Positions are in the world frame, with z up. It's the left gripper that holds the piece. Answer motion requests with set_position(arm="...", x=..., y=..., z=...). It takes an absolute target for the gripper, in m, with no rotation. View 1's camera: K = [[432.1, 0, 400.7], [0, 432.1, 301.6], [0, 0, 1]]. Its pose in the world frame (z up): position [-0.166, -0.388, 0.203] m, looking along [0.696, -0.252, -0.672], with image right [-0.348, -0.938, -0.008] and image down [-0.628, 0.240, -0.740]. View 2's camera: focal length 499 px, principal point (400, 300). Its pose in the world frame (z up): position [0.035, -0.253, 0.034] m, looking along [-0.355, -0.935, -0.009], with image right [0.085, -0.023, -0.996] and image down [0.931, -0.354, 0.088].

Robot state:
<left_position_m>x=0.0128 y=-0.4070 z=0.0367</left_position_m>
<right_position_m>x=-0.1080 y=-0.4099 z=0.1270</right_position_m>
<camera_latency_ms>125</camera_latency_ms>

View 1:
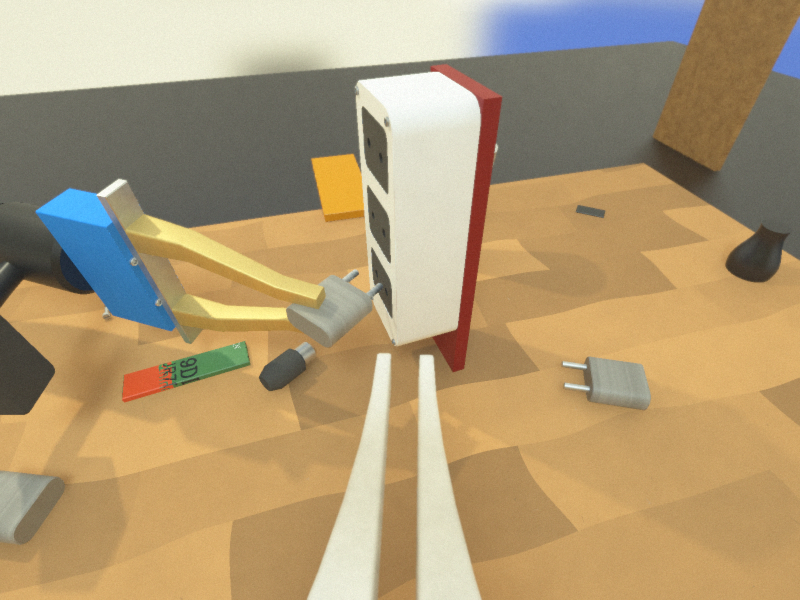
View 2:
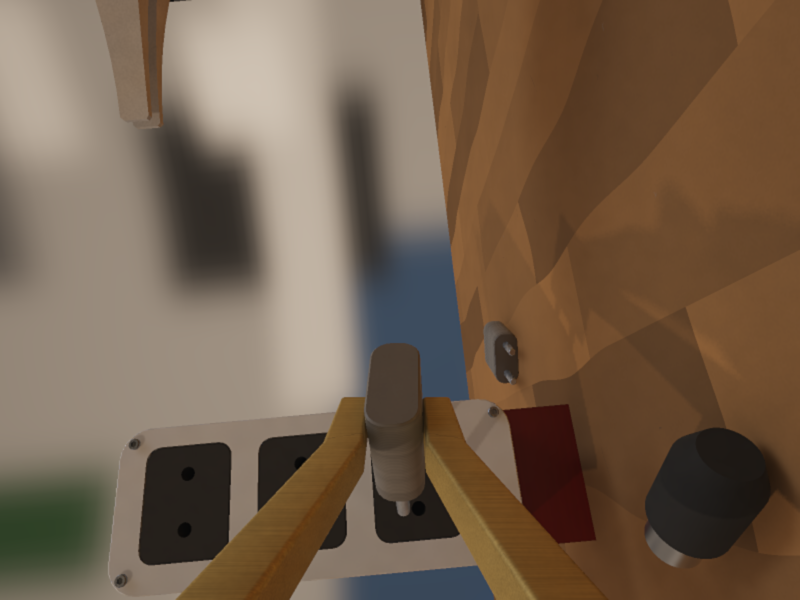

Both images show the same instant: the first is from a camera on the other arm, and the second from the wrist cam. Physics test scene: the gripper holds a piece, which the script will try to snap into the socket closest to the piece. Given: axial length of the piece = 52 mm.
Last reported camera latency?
125 ms

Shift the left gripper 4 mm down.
set_position(arm="left", x=0.0128, y=-0.4070, z=0.0327)
